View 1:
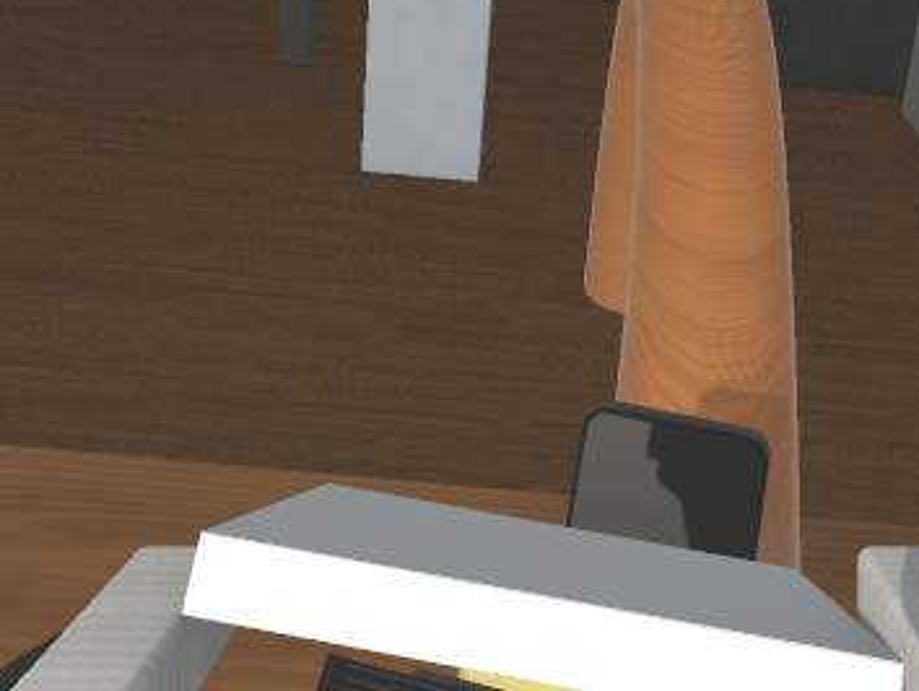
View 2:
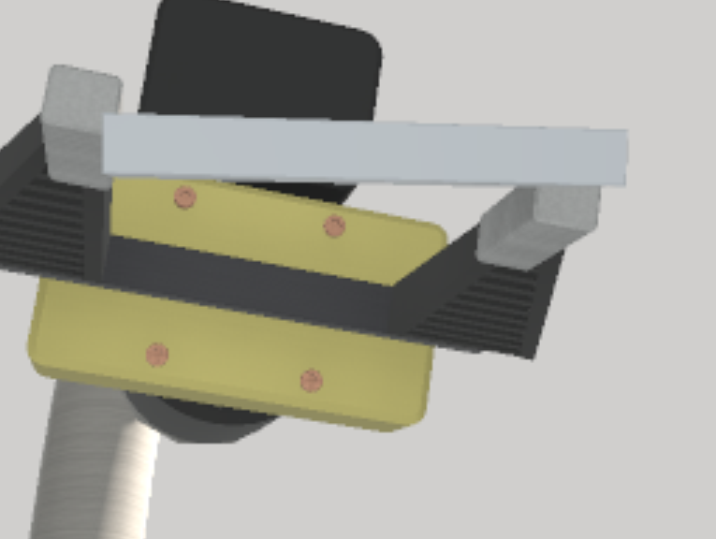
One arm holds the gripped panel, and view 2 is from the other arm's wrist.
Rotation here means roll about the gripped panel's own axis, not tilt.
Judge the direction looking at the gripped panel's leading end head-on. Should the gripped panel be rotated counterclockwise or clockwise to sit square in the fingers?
clockwise
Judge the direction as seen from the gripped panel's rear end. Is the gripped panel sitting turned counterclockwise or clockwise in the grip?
clockwise
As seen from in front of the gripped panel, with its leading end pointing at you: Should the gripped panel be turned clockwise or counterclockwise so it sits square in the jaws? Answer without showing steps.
clockwise
